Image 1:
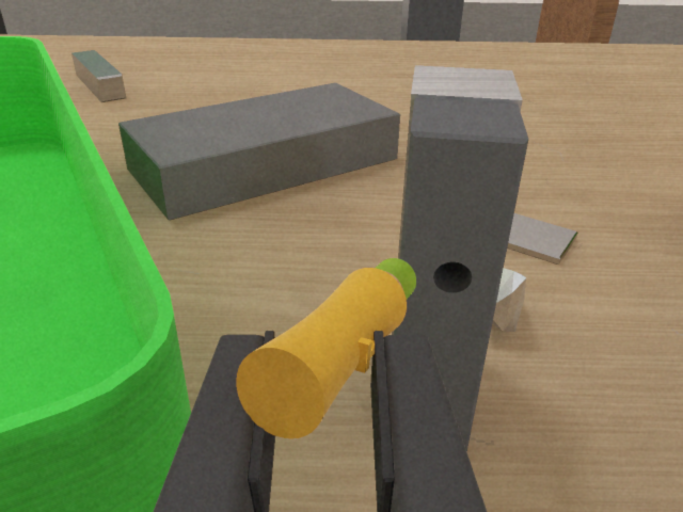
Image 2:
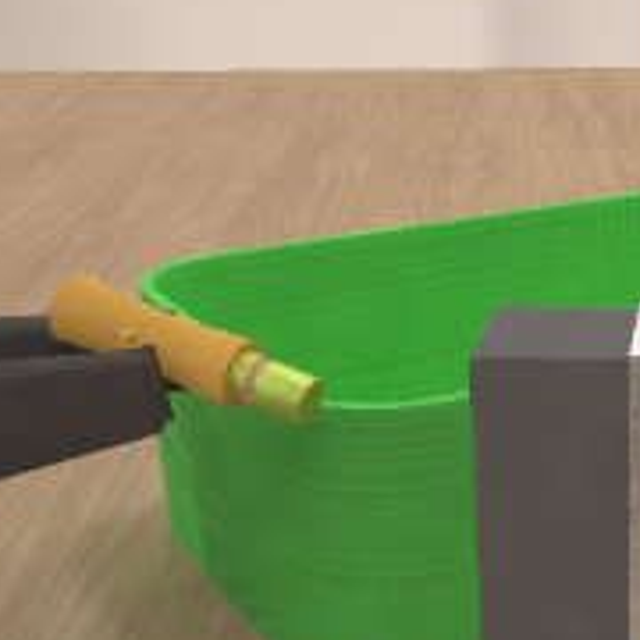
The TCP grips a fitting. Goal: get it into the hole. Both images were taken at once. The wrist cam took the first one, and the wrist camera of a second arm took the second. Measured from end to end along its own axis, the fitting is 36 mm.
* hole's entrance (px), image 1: x=452, y=277
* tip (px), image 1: x=395, y=278
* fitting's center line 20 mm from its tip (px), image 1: x=344, y=329
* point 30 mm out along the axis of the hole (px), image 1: x=455, y=391
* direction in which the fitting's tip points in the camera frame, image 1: [0.39, -0.26, 0.88]
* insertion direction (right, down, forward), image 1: [0.15, -0.53, 0.83]
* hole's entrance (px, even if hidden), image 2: x=488, y=551
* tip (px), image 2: x=310, y=402
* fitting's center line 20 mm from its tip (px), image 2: x=176, y=348
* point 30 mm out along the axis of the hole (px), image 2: x=252, y=545
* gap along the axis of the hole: 24.0 mm
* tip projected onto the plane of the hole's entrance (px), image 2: x=496, y=407
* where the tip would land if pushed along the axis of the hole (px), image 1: x=404, y=202
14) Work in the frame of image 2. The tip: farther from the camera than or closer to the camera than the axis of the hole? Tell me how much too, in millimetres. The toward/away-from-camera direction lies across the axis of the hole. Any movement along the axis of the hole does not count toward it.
3.4 mm farther
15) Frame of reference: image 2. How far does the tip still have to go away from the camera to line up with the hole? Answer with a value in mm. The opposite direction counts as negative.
-3.4
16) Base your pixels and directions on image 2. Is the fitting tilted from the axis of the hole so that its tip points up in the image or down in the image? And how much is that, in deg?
19.6° down
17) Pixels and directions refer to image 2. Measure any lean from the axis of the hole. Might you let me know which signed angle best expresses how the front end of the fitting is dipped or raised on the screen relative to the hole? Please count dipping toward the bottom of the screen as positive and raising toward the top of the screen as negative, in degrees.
+19.6°
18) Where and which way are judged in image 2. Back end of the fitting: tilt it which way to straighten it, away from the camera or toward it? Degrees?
Toward the camera, 8.4°
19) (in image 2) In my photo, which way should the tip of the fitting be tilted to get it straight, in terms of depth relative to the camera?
Away from the camera
